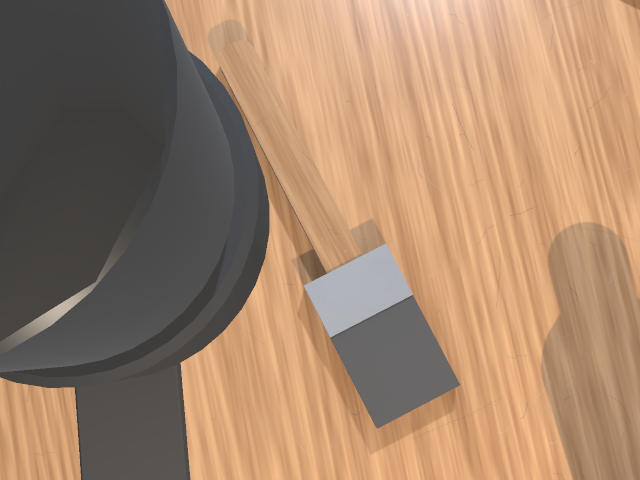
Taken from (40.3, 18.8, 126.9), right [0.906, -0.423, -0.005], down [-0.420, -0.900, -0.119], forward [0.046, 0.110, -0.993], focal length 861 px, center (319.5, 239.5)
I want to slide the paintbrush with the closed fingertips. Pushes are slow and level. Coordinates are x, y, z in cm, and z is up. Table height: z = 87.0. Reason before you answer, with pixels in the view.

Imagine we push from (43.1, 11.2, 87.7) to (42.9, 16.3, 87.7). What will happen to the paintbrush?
Center of mass: (339, 256)
Path: (453, 471) to (399, 367)
Looking along the push, its line passes 0.1 cm right of the center of mass.
That leaves almost no lever to turn it.
Answer: It slides along with almost no turn.
